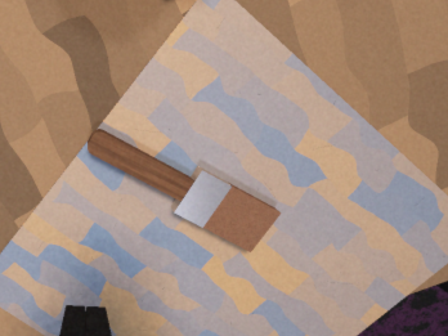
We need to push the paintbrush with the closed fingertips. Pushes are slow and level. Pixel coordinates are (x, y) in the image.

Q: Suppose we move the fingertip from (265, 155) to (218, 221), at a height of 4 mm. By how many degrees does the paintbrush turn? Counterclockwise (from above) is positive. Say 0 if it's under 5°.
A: -24
